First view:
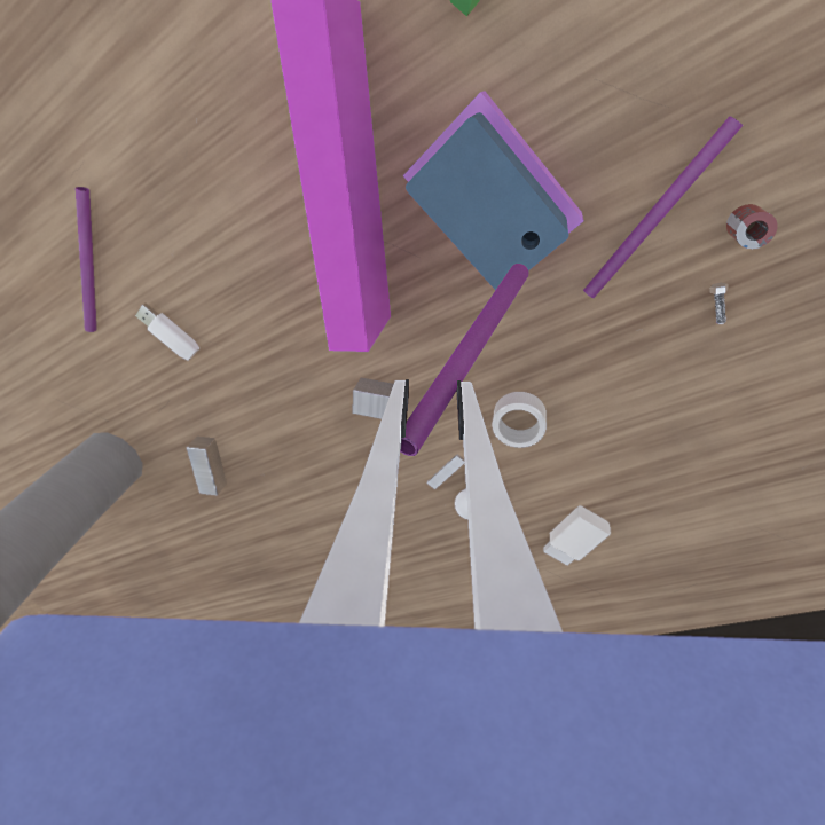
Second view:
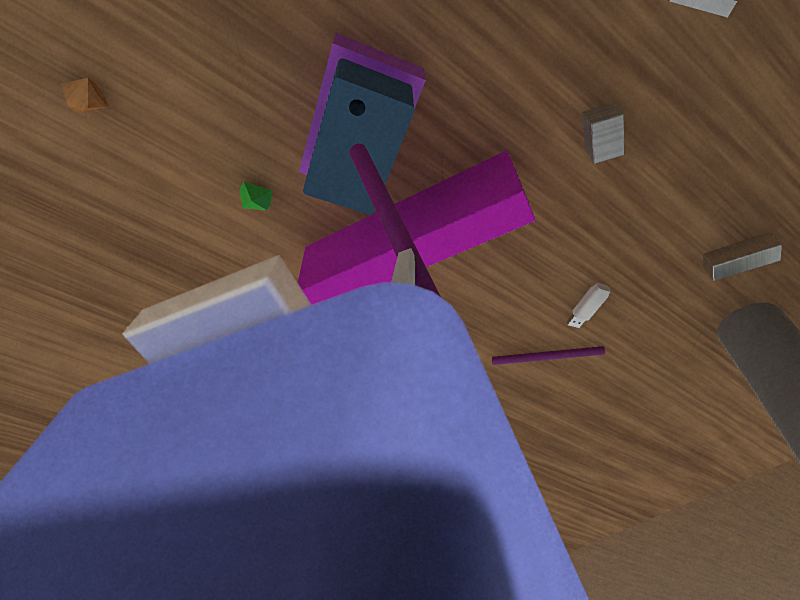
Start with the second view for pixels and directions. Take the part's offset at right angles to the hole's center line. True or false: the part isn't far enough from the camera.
False
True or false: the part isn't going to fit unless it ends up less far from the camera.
True
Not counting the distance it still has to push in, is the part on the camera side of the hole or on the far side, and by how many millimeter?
On the far side, 1.8 mm.
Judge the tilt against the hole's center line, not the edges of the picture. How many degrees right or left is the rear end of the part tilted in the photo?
18.9° right.
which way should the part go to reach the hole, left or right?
left
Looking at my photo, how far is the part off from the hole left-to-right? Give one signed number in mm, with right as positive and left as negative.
+2.8 mm
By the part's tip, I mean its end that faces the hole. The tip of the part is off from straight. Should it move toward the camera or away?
away
